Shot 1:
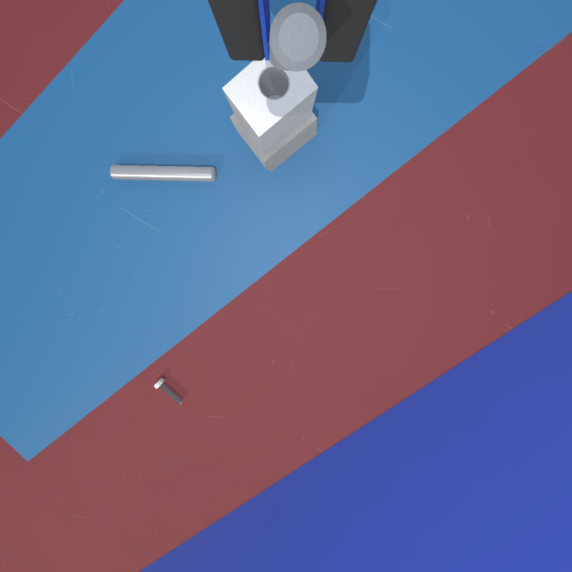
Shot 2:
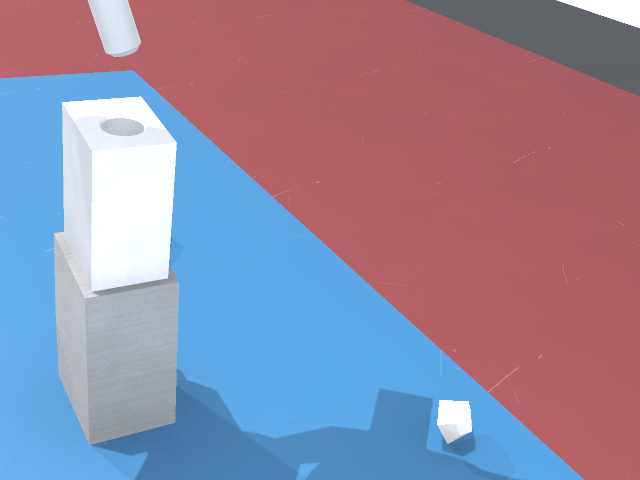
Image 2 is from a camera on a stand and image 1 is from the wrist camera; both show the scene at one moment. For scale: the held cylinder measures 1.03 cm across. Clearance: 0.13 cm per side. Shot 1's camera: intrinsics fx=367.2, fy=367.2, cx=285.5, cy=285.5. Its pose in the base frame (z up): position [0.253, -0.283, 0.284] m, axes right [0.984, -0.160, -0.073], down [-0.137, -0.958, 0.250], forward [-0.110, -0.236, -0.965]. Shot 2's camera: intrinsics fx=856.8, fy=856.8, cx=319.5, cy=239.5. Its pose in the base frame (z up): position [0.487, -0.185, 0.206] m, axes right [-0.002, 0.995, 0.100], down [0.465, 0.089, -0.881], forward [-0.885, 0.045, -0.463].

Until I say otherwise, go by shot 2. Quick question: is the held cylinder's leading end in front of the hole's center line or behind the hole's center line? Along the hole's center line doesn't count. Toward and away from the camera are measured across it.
In front
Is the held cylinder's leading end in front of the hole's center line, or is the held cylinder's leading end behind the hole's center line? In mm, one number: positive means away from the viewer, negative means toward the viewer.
-4.0
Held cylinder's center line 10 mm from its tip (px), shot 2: [113, 17]
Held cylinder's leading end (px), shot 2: [124, 52]
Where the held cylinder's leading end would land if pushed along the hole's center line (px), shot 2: [122, 131]
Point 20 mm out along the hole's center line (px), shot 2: [124, 63]
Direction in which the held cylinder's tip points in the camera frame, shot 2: [0.19, 0.83, 0.52]
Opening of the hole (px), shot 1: [273, 82]
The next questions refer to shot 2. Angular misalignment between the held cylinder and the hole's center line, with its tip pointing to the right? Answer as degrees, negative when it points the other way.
19
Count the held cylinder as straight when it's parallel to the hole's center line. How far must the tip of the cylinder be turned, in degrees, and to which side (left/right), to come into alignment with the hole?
19 degrees, left
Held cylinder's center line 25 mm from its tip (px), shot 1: [285, 50]
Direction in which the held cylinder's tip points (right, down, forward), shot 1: [-0.04, -0.51, 0.86]
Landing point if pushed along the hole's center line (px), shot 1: [282, 78]
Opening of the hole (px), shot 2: [122, 125]
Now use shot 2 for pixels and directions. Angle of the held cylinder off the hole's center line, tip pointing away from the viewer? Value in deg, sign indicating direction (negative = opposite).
-5
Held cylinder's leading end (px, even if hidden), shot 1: [282, 53]
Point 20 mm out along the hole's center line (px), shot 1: [272, 63]
